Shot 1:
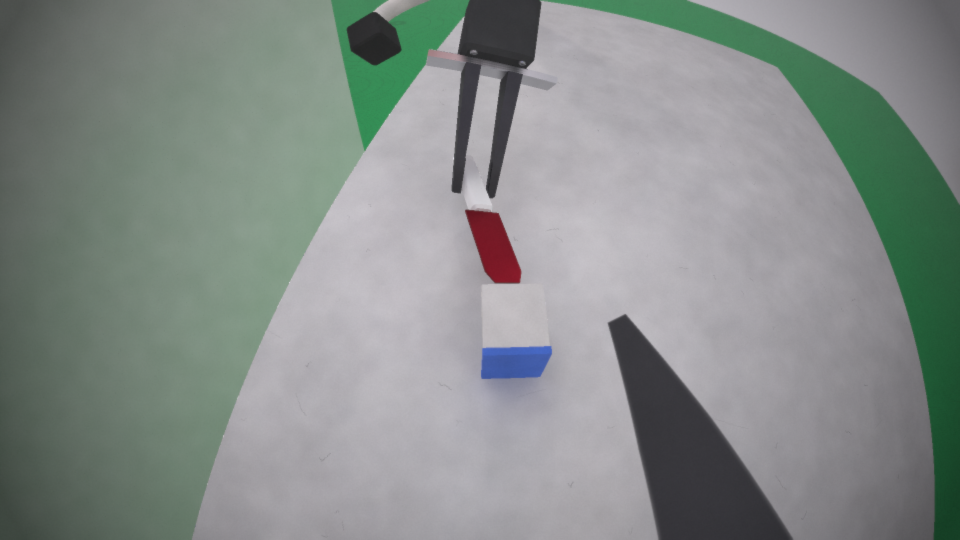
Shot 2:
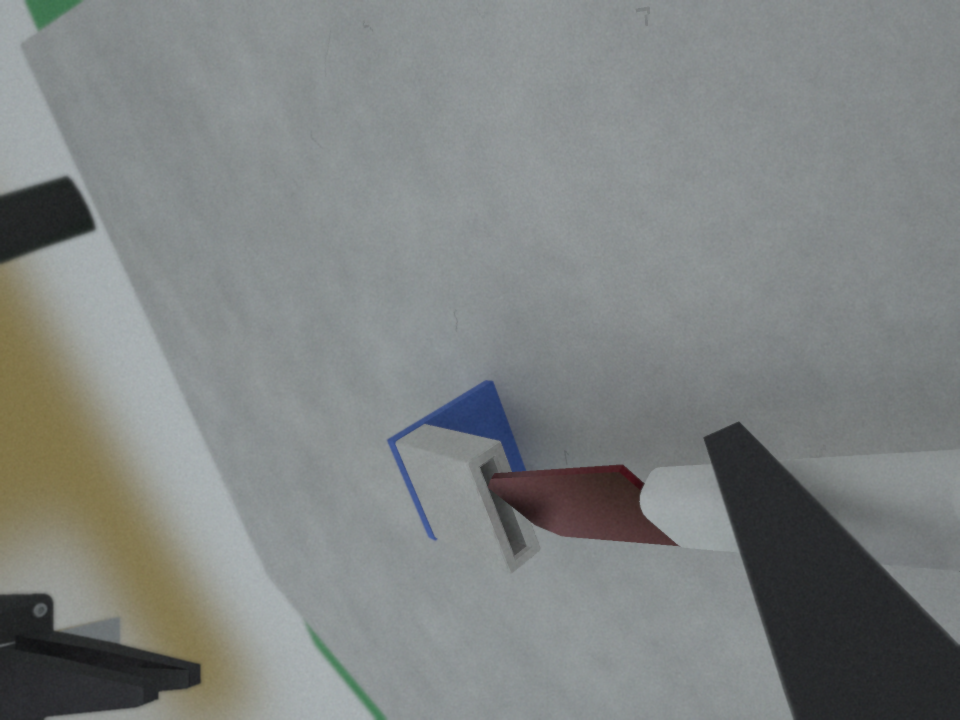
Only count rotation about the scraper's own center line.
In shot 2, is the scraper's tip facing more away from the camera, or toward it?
Away

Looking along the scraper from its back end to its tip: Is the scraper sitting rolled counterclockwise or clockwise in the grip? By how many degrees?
10° counterclockwise

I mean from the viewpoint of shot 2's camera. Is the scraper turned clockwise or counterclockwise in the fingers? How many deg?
10° counterclockwise

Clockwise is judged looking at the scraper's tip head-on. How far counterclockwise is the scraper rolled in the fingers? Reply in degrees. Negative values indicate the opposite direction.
-10
